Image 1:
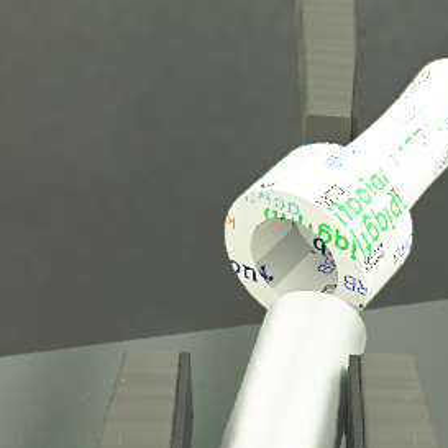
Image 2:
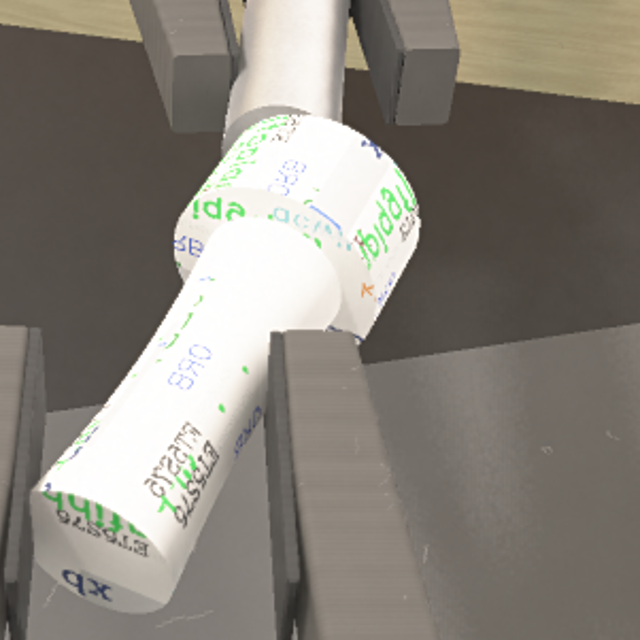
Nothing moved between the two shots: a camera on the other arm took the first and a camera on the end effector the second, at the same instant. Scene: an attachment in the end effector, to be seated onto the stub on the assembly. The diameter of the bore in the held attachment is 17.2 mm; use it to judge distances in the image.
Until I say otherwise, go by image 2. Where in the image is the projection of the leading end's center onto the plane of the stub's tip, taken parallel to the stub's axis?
(326, 143)

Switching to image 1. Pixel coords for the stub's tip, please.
(315, 330)

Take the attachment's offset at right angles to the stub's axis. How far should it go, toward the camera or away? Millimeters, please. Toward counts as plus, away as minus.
-1.2 mm

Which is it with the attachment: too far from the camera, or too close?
Too close to the camera, 1.2 mm.

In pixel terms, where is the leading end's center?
(293, 262)

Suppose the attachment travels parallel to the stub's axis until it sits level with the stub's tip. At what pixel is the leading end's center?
(276, 312)

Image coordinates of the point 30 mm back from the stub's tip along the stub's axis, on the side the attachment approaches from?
(348, 219)

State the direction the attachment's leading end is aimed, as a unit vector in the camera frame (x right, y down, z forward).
[-0.49, 0.56, -0.67]

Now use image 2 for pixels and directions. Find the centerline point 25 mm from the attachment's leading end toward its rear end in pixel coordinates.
(244, 320)

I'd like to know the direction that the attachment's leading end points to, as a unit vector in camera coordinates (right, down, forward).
[0.40, -0.63, 0.67]

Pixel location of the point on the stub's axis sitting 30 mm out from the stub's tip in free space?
(262, 297)

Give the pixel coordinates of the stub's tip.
(279, 153)

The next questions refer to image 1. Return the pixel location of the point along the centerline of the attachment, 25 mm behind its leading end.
(364, 191)

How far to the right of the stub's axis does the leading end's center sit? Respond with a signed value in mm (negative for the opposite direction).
-6.8

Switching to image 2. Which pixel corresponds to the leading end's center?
(321, 201)

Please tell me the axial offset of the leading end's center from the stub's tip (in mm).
13.0

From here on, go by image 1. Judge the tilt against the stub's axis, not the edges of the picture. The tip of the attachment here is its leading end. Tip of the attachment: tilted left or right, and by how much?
Left by 19°

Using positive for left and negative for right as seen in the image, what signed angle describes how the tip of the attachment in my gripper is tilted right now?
19°

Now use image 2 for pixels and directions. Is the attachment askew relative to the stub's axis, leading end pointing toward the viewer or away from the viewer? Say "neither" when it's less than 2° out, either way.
neither
